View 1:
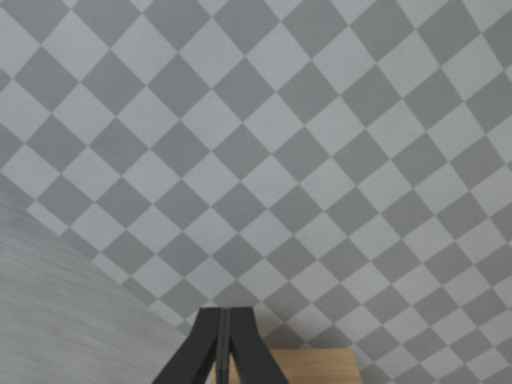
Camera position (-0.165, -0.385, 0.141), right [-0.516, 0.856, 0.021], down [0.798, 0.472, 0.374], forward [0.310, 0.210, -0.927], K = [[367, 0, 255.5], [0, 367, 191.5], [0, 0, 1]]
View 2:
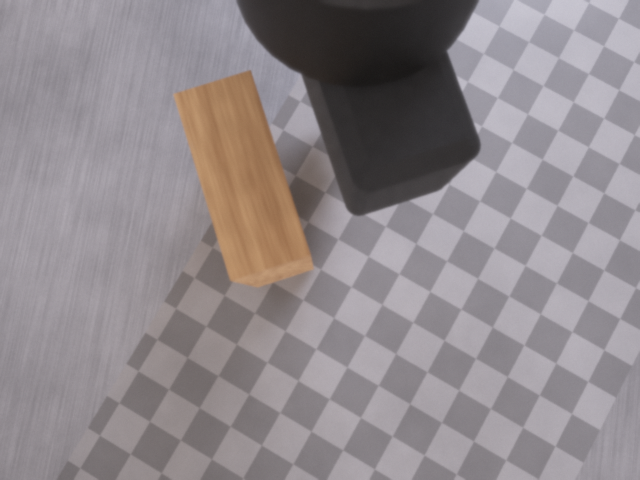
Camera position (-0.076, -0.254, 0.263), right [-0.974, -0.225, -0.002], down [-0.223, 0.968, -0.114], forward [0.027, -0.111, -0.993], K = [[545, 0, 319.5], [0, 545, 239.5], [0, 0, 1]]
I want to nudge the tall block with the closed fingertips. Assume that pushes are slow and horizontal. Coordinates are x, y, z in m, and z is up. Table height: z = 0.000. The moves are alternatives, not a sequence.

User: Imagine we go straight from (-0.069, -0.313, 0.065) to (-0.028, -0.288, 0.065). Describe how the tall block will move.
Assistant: It starts to tip over.

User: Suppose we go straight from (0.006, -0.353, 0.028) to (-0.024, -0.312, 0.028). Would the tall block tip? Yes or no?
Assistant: No
